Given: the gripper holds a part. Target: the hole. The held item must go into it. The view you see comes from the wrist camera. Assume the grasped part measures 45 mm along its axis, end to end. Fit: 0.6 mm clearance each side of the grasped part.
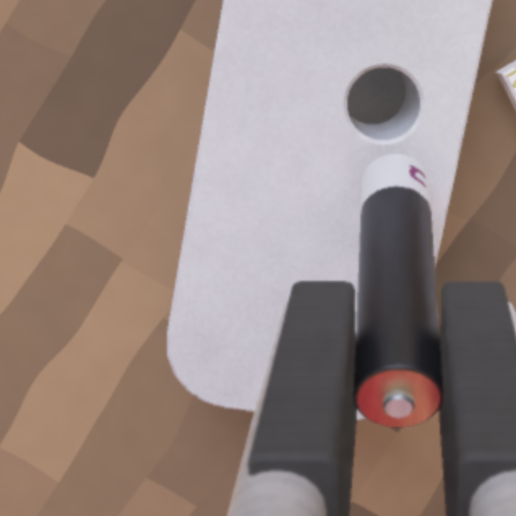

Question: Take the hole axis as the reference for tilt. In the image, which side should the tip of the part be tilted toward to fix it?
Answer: Left
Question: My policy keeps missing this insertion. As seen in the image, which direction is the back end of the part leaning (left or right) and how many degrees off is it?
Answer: Left, 6 degrees
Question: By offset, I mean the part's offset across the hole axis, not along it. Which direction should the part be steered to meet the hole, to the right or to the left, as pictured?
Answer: It should be steered to the left.
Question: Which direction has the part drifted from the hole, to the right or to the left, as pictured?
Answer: It has drifted to the right.
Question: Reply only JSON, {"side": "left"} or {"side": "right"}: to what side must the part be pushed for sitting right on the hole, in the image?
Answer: {"side": "left"}
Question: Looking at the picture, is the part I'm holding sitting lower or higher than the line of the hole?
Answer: lower
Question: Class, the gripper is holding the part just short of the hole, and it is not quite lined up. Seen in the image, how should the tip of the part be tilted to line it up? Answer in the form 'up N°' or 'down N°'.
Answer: down 23°
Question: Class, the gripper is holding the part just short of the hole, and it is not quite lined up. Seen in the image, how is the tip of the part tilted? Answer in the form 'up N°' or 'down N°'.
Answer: up 23°
